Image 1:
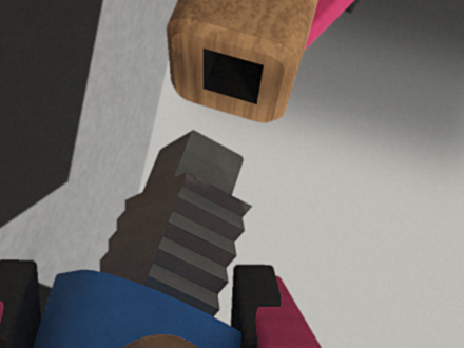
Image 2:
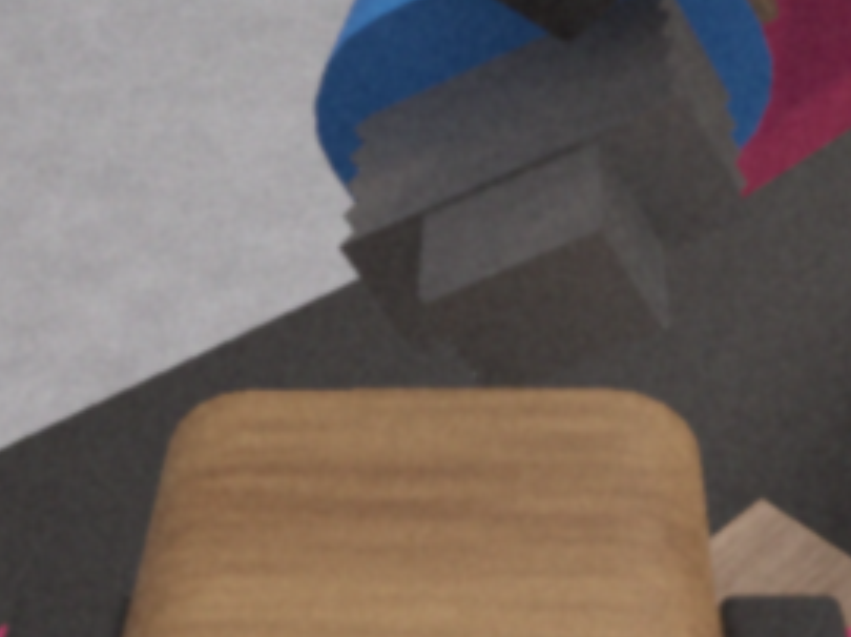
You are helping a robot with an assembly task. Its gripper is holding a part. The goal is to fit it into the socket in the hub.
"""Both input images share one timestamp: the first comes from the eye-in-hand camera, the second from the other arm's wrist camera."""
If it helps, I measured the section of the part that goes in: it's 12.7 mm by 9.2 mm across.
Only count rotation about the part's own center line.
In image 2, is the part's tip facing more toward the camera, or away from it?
Toward
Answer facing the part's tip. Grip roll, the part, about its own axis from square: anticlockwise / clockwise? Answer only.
Anticlockwise
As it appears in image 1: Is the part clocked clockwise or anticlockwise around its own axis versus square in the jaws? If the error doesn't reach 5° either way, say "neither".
Clockwise
